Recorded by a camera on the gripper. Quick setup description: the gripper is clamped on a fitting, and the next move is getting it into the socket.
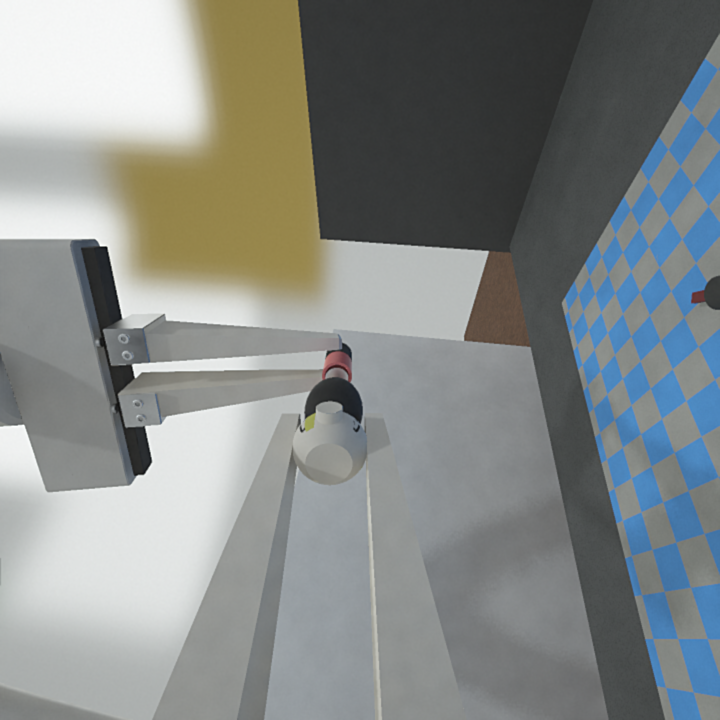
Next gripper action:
It's lined up and straight, so slide it straight in.
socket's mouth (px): (337, 376)
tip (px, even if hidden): (336, 378)
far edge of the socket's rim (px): (336, 387)
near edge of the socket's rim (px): (338, 365)
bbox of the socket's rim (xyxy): [325, 365, 348, 387]
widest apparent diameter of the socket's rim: 24 px
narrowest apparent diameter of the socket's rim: 22 px
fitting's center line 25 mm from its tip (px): (334, 401)
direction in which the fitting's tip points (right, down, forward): [-0.02, -0.34, 0.94]
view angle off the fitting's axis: 23°
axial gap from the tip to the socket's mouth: 3.2 mm
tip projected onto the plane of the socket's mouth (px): (337, 375)
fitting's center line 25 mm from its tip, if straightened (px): (334, 401)
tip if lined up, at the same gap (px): (336, 378)
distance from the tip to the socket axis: 0.2 mm
